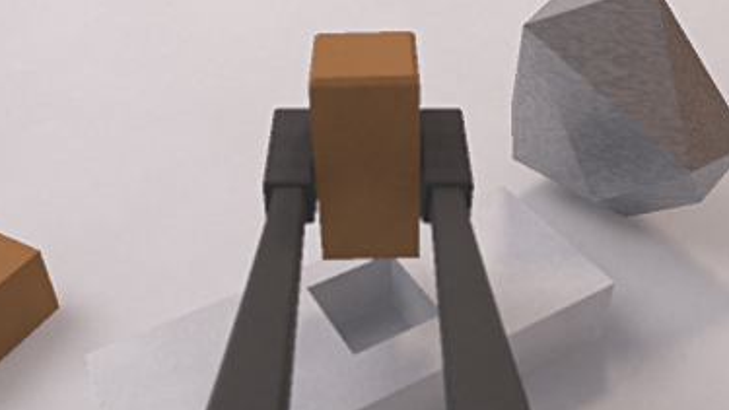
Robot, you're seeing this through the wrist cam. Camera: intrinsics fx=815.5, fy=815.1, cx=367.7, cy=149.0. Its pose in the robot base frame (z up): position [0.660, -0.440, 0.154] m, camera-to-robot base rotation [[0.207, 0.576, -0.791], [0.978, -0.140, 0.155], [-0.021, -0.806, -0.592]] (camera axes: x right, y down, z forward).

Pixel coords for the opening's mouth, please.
(373, 300)
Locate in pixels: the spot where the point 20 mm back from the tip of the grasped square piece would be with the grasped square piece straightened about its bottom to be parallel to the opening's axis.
(369, 157)
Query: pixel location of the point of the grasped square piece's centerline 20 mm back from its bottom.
(368, 155)
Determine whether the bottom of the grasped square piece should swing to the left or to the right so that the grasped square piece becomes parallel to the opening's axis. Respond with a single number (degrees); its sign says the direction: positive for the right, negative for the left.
-1
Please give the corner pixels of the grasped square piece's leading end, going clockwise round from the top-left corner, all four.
(331, 207), (409, 205), (413, 258), (328, 260)
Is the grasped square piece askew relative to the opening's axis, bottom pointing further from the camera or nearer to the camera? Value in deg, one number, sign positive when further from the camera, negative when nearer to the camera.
-2
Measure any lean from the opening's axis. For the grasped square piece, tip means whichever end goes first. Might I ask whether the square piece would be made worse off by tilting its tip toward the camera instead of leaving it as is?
Yes
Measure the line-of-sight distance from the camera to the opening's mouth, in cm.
18.5 cm
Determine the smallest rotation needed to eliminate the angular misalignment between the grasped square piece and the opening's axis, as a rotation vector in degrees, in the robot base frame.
[0, 2, 0]
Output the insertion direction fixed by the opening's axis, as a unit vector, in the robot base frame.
[0.00, 0.00, -1.00]
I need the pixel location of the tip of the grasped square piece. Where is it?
(370, 231)
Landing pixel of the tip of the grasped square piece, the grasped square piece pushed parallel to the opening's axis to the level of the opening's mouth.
(372, 289)
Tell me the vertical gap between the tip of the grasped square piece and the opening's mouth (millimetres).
17.5
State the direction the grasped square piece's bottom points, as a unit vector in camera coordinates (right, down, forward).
[0.03, 0.82, 0.57]
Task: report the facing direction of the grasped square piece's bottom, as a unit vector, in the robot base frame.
[0.03, 0.00, -1.00]
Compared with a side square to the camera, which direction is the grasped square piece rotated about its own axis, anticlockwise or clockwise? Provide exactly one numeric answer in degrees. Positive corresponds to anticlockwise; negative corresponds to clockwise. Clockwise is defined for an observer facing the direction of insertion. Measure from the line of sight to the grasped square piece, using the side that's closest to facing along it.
-1
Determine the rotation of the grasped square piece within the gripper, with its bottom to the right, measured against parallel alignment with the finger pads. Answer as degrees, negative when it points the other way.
+2
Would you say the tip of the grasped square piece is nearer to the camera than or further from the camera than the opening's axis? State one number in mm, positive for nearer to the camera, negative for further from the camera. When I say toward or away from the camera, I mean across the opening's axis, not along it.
-3.4
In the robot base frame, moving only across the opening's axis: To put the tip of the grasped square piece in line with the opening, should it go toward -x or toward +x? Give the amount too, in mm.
3.4 mm +x
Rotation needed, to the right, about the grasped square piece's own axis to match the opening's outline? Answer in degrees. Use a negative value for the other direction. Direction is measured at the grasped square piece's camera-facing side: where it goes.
+30
